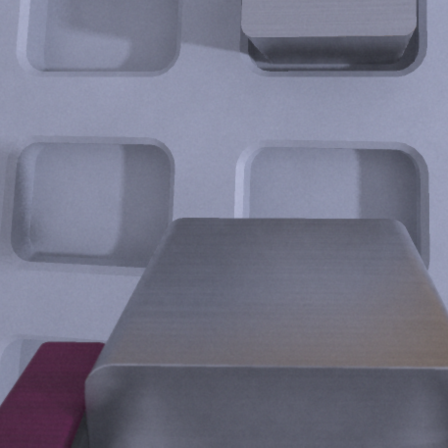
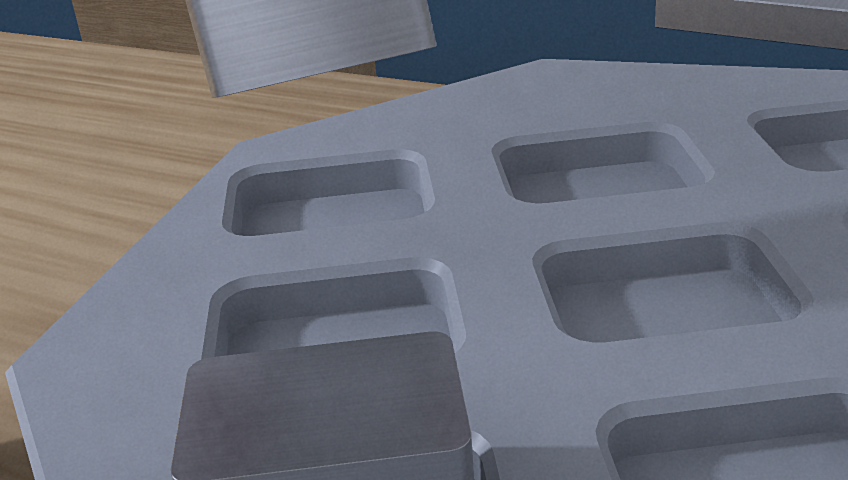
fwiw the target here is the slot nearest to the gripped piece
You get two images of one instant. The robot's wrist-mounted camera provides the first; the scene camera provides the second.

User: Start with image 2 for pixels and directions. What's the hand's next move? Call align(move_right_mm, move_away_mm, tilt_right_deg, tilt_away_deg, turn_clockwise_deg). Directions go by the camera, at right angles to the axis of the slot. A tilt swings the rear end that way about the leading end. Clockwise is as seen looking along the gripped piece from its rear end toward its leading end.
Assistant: align(-5.5, -8.5, 6, -18, 0)
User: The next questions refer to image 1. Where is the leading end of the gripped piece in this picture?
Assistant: (286, 292)
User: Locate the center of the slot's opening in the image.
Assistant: (329, 212)
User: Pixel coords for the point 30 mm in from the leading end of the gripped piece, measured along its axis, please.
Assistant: (284, 435)
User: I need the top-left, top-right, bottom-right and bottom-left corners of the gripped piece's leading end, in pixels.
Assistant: (165, 217), (408, 218), (402, 364), (171, 361)
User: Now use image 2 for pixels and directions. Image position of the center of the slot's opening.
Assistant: (332, 316)
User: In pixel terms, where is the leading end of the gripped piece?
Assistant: (326, 68)
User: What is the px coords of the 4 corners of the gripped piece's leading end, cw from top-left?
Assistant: (209, 99), (230, 87), (428, 41), (438, 46)
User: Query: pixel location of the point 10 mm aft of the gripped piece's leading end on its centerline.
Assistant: (314, 15)
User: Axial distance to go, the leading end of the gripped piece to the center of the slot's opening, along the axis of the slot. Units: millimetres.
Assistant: 50.7 mm
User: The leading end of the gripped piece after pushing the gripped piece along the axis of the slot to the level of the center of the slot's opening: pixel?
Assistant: (355, 290)
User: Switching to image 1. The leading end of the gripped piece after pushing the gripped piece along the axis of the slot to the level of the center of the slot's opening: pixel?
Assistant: (310, 245)
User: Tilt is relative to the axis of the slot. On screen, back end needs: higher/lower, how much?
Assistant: Higher, 18°
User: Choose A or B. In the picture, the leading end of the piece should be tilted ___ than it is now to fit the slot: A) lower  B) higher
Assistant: A
